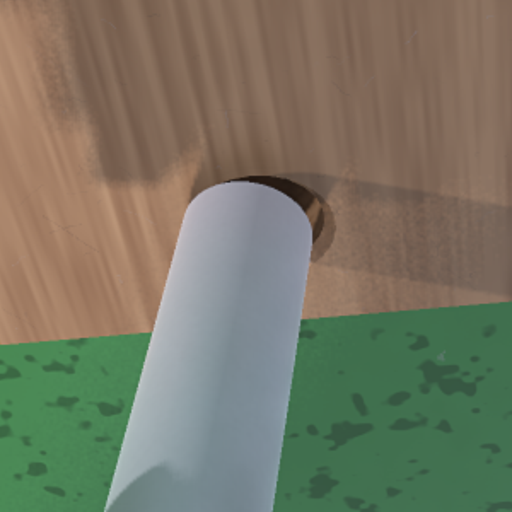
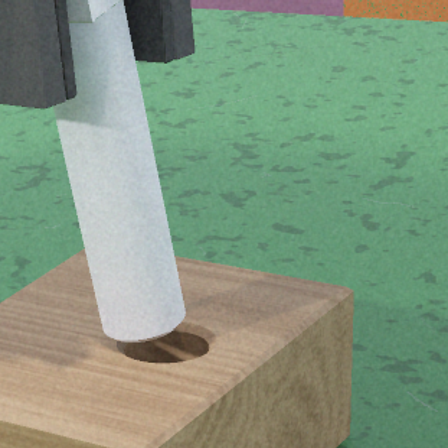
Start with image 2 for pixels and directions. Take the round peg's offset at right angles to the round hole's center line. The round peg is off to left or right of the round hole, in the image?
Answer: Left
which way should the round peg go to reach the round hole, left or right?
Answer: right
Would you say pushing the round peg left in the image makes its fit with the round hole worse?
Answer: Yes
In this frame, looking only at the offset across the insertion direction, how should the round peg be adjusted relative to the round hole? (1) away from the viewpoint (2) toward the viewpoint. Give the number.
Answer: 2
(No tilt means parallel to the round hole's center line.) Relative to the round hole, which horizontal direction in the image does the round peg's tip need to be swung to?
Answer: Left
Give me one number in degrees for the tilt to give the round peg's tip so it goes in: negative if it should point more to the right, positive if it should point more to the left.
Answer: +9°
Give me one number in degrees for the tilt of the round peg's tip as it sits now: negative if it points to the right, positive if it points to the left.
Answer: -9°
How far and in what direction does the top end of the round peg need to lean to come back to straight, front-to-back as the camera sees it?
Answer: 3° away from the camera
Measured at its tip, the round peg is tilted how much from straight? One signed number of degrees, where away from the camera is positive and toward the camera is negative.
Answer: +3°
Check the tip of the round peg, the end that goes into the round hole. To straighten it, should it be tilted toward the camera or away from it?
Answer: Toward the camera
